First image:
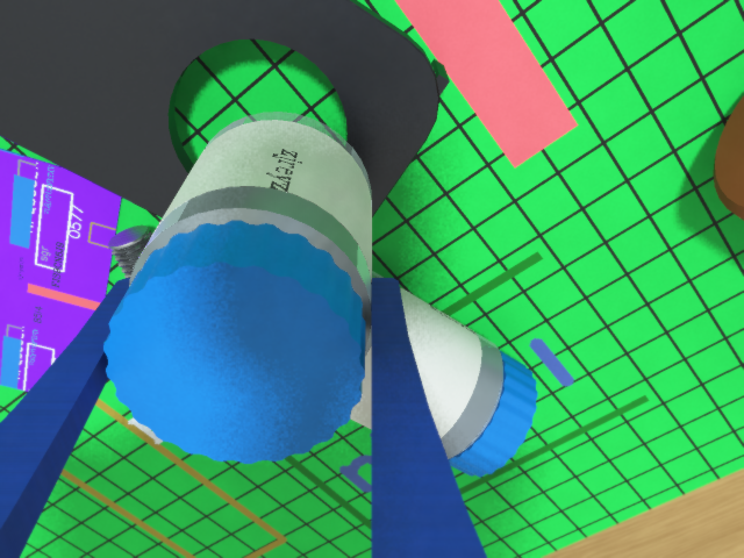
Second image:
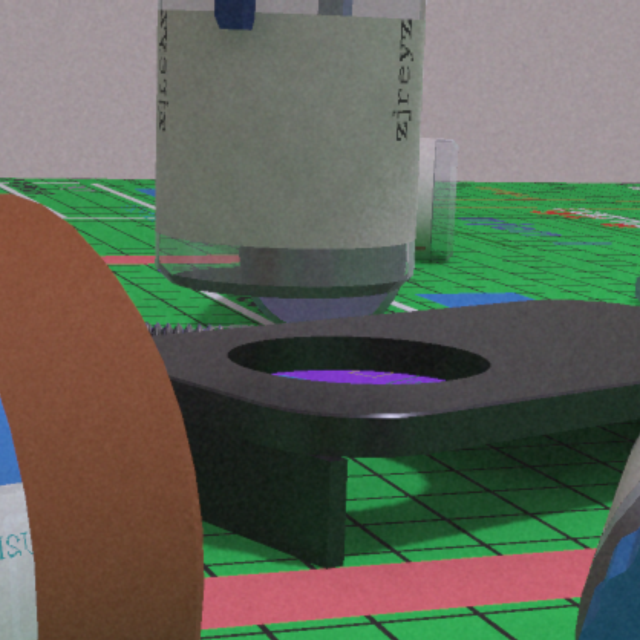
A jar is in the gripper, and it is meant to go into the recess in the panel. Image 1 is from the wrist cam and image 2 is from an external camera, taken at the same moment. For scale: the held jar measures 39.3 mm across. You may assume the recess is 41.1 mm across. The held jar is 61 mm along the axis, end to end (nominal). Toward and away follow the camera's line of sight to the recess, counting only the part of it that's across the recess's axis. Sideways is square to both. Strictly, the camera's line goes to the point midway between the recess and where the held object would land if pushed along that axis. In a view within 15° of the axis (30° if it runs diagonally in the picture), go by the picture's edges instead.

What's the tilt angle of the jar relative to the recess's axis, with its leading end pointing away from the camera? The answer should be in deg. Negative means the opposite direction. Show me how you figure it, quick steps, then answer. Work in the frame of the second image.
If it were straight, the jar would be seen about 82° from end-on
It's seen about 82° from end-on
Its rear end leans 82 - 82 = 0°
Answer: 0
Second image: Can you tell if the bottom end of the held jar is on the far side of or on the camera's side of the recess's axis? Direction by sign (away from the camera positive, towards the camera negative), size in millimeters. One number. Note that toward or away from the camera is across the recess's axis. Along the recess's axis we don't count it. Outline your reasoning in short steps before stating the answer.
The second image: leading end at (284, 281), recess at (359, 358)
The first image: leading end at (284, 195), recess at (258, 131)
Let g be the gap along the axis, d the offset away from the second image's camera, and s the offset to the right in the second image
s ≈ -11.9 mm
In the second image it looks 11.2 mm out along the axis: 0.98 g + 0.18 d = 11.2
In the first image it looks 10.6 mm across the axis (right is positive): -0.71 d - 0.71 s = 10.6
Solving: g = 12.0 mm, d = -3.0 mm
Answer: -3.0
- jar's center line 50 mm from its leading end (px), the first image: (248, 327)
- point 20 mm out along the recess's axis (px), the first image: (243, 165)
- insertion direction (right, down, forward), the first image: [0.00, -0.53, 0.85]
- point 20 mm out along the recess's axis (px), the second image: (364, 229)
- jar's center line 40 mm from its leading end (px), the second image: (292, 10)
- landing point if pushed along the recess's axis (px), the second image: (281, 359)
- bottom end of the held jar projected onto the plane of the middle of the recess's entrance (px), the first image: (289, 173)
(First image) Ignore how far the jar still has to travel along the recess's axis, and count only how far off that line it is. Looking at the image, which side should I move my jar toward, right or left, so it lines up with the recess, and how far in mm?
Left, 10.0 mm
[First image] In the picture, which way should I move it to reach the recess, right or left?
left
